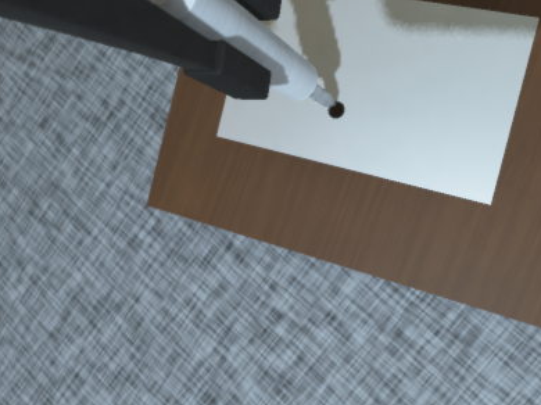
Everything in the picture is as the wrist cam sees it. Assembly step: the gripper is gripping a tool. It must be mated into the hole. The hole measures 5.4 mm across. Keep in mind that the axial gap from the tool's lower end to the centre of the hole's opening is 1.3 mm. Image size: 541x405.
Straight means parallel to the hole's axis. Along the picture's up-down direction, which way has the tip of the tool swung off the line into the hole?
Downward

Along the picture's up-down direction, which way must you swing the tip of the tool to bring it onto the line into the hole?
Upward

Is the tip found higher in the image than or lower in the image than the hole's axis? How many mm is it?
higher, 0.9 mm

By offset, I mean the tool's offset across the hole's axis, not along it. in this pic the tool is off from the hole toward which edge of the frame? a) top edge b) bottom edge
a

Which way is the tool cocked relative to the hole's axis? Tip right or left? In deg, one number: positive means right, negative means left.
5.9

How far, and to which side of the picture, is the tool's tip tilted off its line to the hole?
5.9° to the right

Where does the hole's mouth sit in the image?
(336, 109)

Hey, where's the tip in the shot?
(334, 105)

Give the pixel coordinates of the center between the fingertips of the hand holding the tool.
(259, 46)

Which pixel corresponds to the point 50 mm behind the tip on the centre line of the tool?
(224, 28)

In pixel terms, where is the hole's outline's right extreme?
(344, 109)

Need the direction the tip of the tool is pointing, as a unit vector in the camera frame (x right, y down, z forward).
[0.33, 0.10, 0.94]

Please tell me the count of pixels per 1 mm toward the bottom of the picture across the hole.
3.3

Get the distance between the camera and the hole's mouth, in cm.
12.8 cm

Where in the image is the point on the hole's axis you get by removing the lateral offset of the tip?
(334, 108)
